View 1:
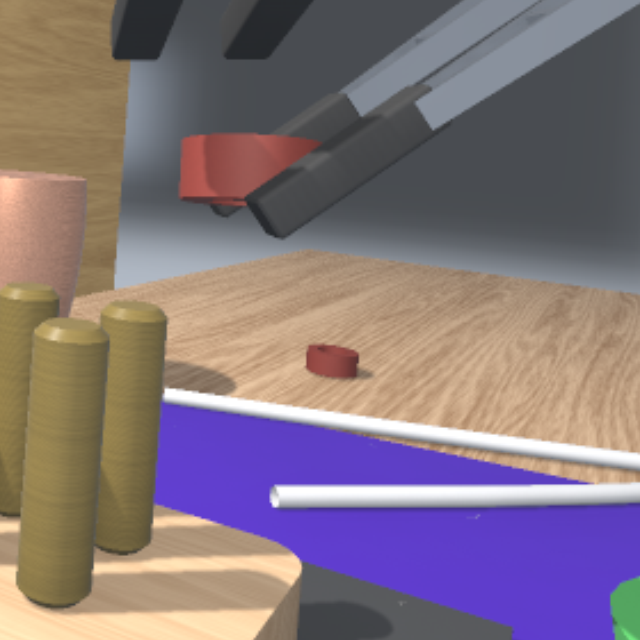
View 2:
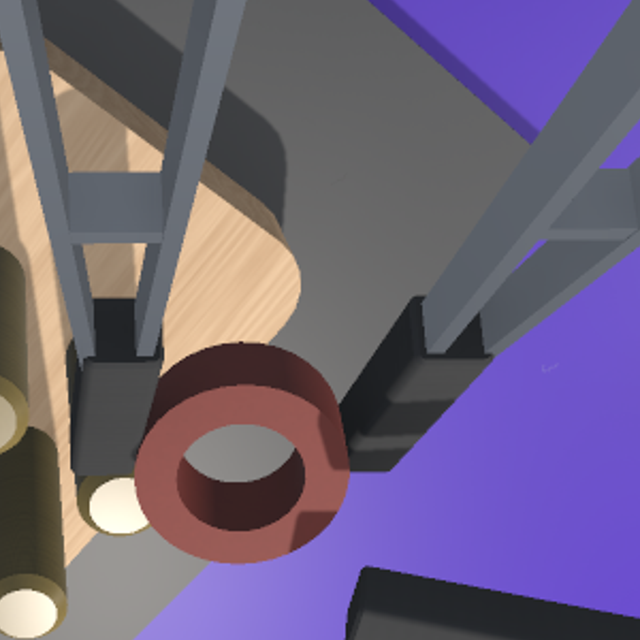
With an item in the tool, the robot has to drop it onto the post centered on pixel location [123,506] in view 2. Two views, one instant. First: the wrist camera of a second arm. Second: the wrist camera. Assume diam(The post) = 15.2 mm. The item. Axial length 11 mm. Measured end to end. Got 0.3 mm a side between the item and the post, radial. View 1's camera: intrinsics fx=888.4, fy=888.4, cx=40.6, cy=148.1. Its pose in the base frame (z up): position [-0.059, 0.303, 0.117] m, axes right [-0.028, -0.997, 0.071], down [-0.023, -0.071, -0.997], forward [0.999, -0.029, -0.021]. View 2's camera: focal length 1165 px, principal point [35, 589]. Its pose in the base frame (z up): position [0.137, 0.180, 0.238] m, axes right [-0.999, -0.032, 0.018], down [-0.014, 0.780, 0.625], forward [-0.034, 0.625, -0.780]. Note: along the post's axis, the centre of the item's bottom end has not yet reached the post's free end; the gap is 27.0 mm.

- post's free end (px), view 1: [72, 324]
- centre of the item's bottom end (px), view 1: [249, 203]
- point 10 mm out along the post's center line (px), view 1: [76, 274]
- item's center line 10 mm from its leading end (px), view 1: [252, 150]
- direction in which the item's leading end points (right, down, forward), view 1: [-0.06, 0.99, -0.11]
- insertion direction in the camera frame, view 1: [-0.07, 1.00, 0.02]
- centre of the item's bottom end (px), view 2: [238, 432]
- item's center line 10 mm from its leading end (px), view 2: [240, 473]
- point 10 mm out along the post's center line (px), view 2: [127, 542]
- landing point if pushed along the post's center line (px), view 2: [210, 338]
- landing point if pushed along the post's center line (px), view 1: [239, 347]
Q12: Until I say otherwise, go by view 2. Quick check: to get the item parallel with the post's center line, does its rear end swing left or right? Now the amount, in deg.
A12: 7.0° right
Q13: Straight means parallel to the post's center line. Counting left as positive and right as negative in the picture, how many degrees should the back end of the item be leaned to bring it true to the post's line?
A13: -7.0°
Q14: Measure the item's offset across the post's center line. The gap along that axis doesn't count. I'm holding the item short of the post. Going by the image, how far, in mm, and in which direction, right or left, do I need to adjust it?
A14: 18.5 mm, left
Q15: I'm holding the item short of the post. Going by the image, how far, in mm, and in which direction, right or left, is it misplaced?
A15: 18.5 mm, right
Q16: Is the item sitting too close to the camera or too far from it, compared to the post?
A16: Too close
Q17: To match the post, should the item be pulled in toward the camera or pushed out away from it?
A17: Pushed out
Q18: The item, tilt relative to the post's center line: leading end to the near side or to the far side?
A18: far side
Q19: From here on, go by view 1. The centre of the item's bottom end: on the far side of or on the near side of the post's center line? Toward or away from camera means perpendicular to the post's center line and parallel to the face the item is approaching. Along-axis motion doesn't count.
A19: near side
